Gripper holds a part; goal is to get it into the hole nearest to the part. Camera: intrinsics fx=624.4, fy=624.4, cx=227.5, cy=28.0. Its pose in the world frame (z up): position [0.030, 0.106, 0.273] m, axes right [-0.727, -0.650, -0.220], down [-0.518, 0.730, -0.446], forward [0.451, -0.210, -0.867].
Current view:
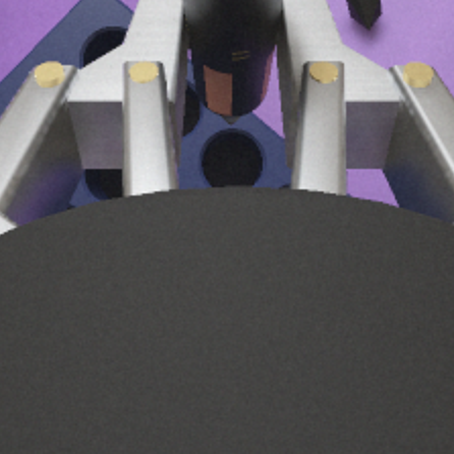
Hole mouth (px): [232, 162]
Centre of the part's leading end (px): [231, 122]
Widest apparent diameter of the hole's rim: 63 px
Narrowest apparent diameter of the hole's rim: 61 px
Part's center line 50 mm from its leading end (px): [231, 60]
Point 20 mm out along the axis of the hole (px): [233, 159]
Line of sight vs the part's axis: 17°
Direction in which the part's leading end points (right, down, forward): [0.00, 0.42, 0.91]
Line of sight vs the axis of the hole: 4°
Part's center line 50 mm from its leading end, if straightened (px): [233, 93]
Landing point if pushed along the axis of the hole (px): [229, 136]
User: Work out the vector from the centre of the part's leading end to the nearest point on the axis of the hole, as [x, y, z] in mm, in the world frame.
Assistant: [-6.6, 6.7, -2.1]
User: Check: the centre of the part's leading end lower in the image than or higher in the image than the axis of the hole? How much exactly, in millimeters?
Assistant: Higher, 10 mm
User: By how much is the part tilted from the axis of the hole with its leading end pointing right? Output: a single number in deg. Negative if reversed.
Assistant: 0
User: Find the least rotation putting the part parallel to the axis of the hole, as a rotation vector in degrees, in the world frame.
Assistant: [-7, -6, -2]
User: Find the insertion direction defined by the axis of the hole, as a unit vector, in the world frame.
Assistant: [0.30, 0.00, -0.95]
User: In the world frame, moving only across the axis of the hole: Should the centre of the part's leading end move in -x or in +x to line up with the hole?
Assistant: -x
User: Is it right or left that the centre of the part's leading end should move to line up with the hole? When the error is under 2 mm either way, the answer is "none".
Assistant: none
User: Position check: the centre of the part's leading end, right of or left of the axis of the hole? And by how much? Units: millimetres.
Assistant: Left, 1 mm
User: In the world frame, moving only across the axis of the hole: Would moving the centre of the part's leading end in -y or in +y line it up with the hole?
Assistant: +y
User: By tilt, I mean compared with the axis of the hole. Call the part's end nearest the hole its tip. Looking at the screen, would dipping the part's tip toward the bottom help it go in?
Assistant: No
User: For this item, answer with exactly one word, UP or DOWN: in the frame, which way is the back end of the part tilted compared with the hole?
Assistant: UP
